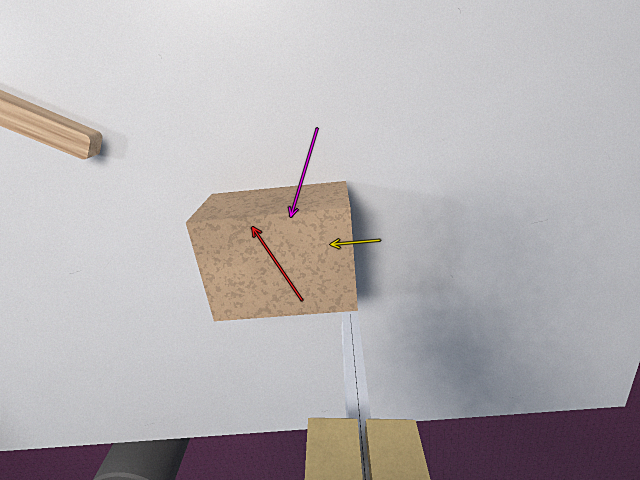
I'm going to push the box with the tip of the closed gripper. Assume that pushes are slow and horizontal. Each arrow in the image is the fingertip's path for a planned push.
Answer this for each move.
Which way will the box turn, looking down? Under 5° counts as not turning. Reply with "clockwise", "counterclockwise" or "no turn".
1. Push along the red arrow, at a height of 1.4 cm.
clockwise
